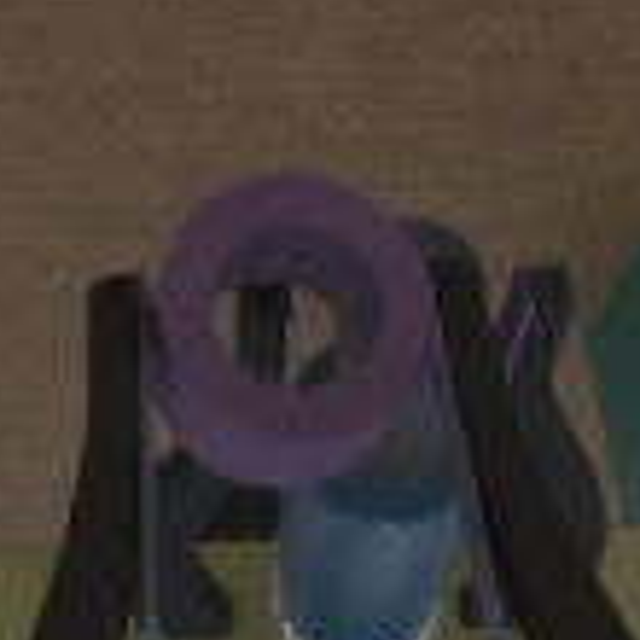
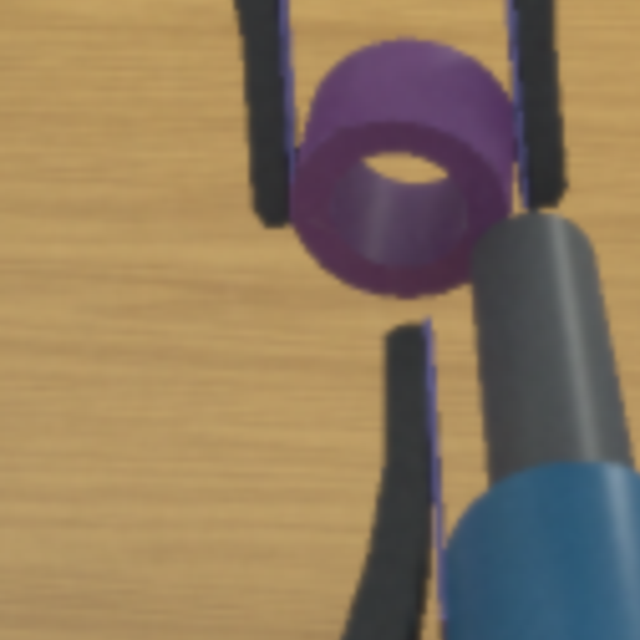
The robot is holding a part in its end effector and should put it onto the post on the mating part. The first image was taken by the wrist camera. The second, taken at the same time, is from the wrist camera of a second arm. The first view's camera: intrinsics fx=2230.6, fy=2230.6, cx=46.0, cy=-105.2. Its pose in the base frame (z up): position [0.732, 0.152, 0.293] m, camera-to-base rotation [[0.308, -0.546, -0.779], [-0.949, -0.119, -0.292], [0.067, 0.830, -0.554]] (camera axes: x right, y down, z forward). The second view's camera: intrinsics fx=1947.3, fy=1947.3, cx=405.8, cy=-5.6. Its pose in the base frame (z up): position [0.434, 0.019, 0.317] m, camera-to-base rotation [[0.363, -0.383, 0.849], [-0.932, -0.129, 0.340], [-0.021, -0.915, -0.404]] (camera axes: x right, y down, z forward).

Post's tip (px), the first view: (414, 285)
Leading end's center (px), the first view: (271, 358)
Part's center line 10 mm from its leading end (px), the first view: (289, 319)
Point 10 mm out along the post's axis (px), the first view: (423, 240)
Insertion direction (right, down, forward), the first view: [0.07, 0.50, 0.86]
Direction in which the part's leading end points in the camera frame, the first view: [-0.05, 0.47, 0.88]
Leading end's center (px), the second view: (399, 211)
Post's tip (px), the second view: (532, 265)
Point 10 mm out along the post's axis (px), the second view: (524, 206)
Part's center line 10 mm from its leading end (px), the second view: (409, 151)
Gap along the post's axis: 1.4 mm
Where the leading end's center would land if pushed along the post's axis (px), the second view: (399, 220)
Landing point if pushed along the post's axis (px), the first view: (271, 363)
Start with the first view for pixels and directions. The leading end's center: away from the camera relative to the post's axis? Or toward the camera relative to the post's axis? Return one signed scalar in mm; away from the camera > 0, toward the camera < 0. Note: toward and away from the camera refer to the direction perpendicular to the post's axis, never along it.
-8.3
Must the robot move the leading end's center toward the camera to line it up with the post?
No
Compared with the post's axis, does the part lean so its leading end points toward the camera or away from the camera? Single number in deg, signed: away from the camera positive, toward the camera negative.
1
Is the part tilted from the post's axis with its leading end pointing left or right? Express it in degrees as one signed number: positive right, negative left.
-7
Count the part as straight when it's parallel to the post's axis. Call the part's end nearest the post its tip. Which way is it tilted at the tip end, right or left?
left
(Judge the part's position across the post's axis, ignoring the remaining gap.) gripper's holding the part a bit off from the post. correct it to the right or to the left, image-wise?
to the right
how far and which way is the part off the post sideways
10.6 mm left
